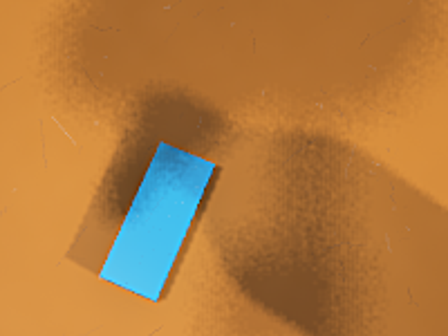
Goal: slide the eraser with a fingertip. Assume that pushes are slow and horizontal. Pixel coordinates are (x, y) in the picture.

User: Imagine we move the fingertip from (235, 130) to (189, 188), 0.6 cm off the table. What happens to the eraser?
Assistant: It slides along with almost no turn.
